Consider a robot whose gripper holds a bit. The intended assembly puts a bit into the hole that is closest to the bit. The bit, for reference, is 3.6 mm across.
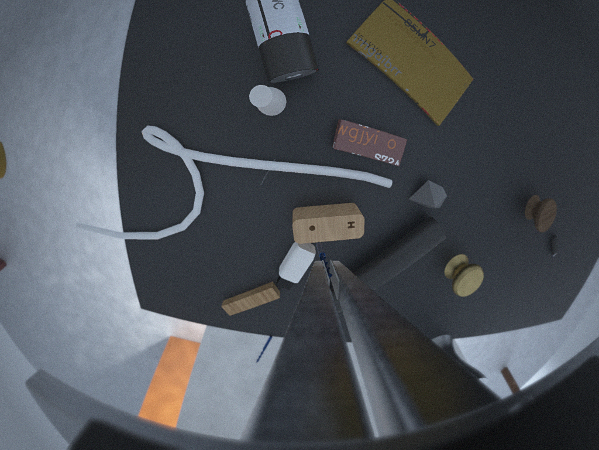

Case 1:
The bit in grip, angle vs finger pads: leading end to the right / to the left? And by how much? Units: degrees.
0 deg

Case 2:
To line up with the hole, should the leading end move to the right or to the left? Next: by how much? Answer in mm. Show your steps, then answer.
Leading end at [318, 244], hole at [312, 228]
Gap along the axis ≈ 11.7 mm
Pushed straight in, it lands at [317, 236]
Its miss has a component of 3.9 px to the right
Scale that way ≈ 1.4 px/mm
Offset = 3.9 / 1.4 = 2.8 mm
Answer: Left, 2.8 mm

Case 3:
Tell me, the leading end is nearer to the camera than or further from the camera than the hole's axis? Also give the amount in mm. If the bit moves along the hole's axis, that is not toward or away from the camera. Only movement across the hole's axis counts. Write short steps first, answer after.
Leading end at [318, 244], hole at [312, 228]
Gap along the axis ≈ 11.7 mm
Pushed straight in, it lands at [317, 236]
Its miss has a component of 8.4 px further from the camera
Scale that way ≈ 1.24 px/mm
Offset = 8.4 / 1.24 = 6.8 mm
Answer: Further, 6.8 mm

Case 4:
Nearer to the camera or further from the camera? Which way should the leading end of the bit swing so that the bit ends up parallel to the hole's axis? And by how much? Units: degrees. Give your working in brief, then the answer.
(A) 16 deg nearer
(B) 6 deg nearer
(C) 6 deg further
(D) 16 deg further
If it were straight, the bit would be seen about 31° from end-on
It's seen about 15° from end-on
Its back end leans 31 - 15 = 16° nearer to the camera, so its leading end points further from the camera
Answer: A

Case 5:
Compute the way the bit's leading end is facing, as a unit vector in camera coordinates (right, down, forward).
[0.00, -0.17, 0.99]

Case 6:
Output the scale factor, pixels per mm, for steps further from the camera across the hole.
1.3
